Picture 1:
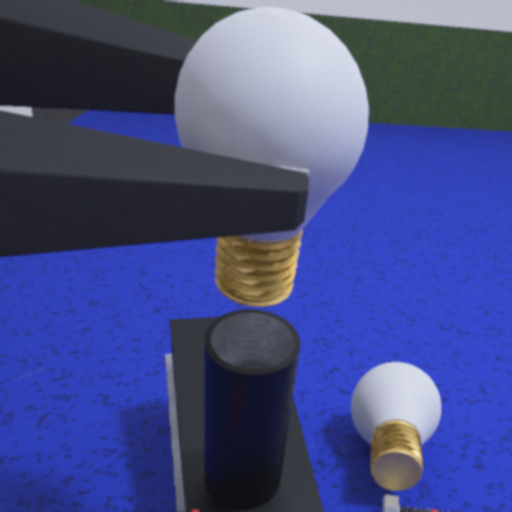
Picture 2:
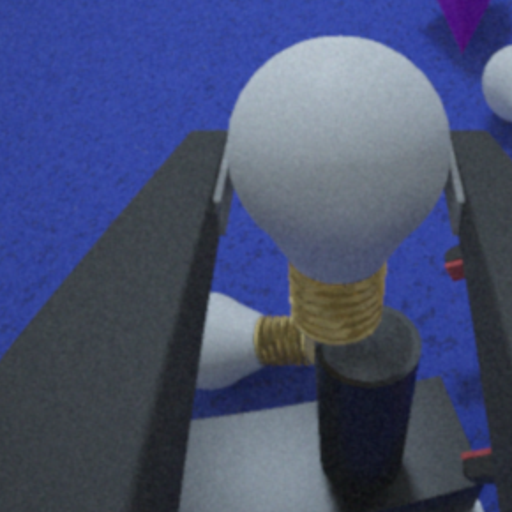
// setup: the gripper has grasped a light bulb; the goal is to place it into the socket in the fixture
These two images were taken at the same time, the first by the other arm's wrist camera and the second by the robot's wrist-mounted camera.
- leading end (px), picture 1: (253, 283)
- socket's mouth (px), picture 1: (253, 339)
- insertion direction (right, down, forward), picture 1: [-0.15, 0.72, 0.68]
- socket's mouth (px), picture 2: (367, 343)
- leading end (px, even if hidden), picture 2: (336, 313)
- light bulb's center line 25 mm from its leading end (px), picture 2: (338, 210)
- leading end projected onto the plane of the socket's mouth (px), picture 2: (336, 346)
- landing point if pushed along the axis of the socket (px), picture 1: (251, 321)
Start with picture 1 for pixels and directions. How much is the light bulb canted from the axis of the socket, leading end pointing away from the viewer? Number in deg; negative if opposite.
+1
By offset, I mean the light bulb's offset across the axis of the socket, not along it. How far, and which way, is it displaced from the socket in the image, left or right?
0.7 mm left
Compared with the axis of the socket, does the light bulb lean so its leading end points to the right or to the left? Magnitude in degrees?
2° left
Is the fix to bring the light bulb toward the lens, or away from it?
Toward the lens, 6.1 mm.
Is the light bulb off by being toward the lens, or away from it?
Away from the lens, 6.1 mm.
